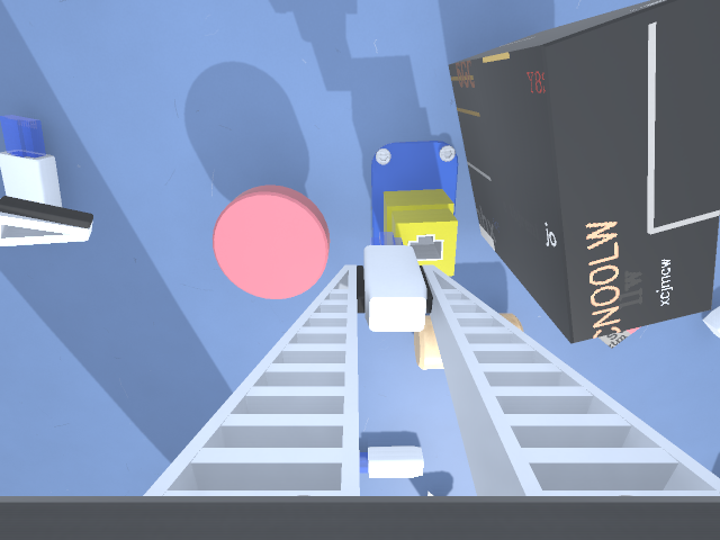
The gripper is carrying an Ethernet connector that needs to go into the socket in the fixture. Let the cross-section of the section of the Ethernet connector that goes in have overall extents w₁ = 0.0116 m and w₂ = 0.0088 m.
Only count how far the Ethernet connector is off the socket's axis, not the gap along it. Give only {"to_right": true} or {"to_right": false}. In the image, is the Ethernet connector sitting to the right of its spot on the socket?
{"to_right": false}
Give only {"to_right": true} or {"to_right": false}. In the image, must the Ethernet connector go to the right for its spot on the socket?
{"to_right": true}
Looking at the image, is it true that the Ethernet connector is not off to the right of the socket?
Yes
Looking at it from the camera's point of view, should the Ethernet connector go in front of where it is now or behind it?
behind
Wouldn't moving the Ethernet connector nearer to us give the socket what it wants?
No
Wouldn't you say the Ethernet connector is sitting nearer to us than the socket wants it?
Yes
